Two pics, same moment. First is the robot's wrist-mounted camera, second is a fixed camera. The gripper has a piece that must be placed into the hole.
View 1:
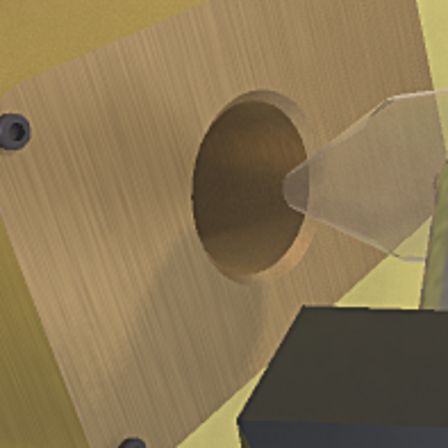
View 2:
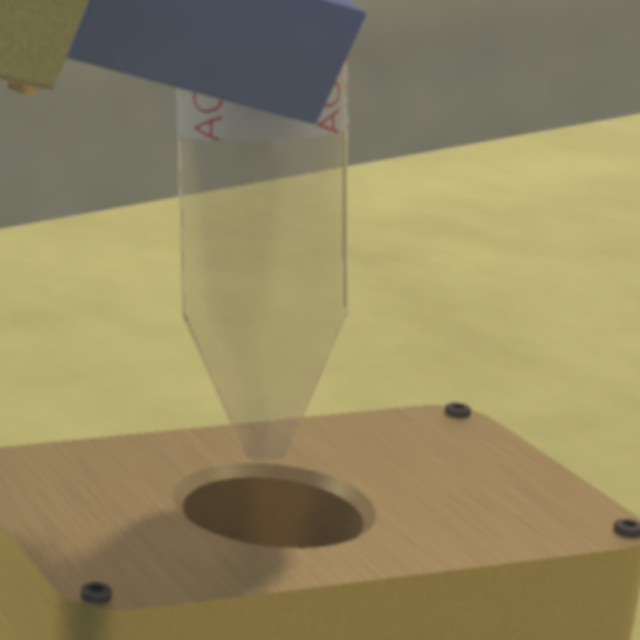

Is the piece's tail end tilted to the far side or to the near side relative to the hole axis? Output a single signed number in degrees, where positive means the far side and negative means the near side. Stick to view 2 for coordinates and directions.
7

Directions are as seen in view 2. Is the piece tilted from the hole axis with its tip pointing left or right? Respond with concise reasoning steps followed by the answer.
Tip at [265, 455]
50 mm back along its center line: [262, 166]
If it were straight, that would be at [294, 174]
The difference has a component of 32.8 px left
At about 6.13 px/mm, that's 32.8 / 6.13 = 5.4 mm
Its tail end leans asin(5.4 / 50) = 6° that way, so its tip points right
So: right
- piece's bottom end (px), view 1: [297, 189]
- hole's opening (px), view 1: [263, 188]
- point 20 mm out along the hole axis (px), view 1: [358, 193]
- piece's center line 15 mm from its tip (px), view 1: [365, 183]
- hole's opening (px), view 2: [273, 503]
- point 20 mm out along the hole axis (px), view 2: [284, 397]
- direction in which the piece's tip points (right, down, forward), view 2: [0.06, 0.97, 0.23]
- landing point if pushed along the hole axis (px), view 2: [261, 502]
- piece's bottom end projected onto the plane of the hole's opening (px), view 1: [255, 187]
